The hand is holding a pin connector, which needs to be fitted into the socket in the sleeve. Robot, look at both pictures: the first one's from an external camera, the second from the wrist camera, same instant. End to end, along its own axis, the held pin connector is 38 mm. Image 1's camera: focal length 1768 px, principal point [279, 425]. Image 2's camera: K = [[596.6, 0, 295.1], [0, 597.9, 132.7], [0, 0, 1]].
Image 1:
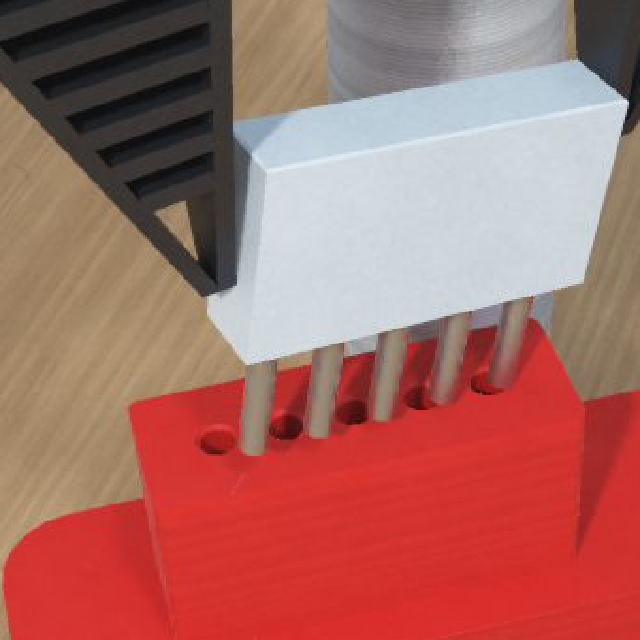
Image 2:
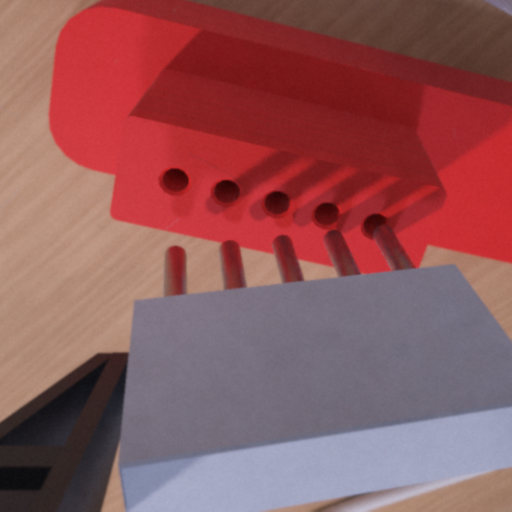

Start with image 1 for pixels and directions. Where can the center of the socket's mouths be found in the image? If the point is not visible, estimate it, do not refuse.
[353, 409]

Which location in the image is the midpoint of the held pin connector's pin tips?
[380, 411]

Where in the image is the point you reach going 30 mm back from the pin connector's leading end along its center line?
[420, 182]

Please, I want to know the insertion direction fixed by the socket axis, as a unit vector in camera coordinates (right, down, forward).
[0.07, 0.71, 0.70]

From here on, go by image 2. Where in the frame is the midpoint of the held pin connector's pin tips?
[282, 243]

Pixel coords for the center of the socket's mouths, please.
[277, 204]

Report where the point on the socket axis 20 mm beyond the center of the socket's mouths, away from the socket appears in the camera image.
[272, 282]

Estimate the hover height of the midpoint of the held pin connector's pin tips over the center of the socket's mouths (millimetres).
3 mm

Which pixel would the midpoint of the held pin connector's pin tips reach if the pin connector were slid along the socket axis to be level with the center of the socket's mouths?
[282, 232]

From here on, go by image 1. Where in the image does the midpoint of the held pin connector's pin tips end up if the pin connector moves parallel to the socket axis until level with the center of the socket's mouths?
[381, 433]

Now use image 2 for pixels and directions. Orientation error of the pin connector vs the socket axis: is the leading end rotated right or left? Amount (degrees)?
Left, 11 deg

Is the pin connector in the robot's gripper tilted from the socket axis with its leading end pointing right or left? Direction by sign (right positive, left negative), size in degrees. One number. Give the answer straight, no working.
-11

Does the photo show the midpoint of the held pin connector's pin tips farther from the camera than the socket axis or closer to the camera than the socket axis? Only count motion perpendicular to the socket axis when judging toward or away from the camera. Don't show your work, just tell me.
Farther

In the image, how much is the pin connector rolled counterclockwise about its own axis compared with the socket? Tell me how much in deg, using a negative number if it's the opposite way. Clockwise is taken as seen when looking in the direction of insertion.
14

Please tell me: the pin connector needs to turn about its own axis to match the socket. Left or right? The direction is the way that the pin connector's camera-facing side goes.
Right

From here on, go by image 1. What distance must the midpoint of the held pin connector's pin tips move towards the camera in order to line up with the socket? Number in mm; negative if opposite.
-4

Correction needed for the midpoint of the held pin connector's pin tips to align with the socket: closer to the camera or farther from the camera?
Farther

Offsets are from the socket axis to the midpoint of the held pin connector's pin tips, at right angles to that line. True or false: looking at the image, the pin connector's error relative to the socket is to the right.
True
